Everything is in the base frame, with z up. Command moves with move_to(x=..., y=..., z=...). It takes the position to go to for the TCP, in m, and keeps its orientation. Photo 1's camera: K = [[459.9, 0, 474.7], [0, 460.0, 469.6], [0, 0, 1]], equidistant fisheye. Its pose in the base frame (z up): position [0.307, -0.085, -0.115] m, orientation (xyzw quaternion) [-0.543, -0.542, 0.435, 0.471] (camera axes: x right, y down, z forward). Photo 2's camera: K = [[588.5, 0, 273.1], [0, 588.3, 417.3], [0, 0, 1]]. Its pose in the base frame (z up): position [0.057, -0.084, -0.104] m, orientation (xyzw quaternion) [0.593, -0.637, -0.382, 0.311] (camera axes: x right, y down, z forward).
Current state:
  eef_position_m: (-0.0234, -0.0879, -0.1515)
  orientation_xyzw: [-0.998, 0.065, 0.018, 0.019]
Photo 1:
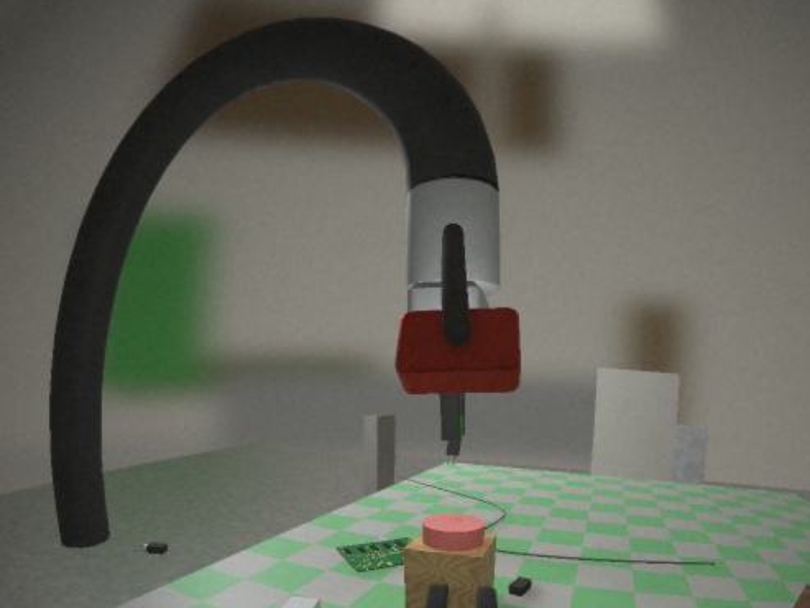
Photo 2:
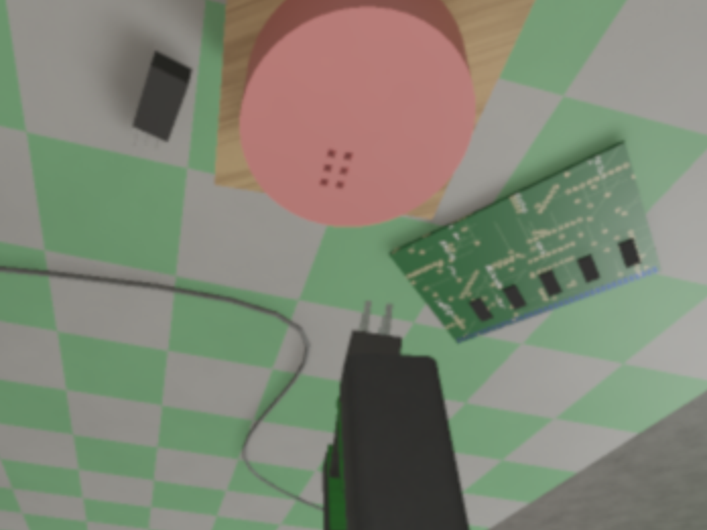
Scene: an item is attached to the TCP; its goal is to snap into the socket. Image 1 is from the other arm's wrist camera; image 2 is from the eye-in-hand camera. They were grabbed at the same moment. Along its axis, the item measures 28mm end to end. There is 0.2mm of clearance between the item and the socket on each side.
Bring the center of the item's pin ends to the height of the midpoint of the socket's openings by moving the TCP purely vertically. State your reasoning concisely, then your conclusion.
Now at (-0.0234, -0.0879, -0.1515)
Move by (0.0000, 0.0000, -0.0412)
x: -0.0234 + 0.0000 = -0.0234
y: -0.0879 + 0.0000 = -0.0879
z: -0.1515 - 0.0412 = -0.1927
Answer: move_to(x=-0.0234, y=-0.0879, z=-0.1927)
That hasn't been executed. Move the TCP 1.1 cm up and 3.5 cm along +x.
move_to(x=0.0116, y=-0.0879, z=-0.1405)
